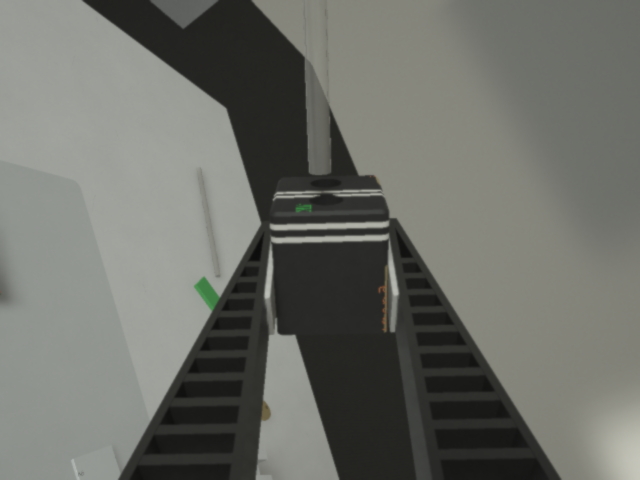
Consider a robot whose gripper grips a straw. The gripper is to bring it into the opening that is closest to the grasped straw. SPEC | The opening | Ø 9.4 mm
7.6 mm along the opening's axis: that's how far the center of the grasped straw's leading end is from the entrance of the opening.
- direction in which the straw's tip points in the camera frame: [0.03, 0.93, 0.37]
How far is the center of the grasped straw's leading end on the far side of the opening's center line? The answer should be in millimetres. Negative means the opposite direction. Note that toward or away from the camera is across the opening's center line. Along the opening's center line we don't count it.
1
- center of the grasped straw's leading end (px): [320, 172]
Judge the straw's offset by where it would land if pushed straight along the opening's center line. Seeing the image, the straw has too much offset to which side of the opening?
The left
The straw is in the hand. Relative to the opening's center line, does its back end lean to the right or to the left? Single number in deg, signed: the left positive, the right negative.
0
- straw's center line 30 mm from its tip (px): [316, 52]
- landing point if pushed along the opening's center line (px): [320, 199]
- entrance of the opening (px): [326, 199]
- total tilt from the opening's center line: 0 degrees
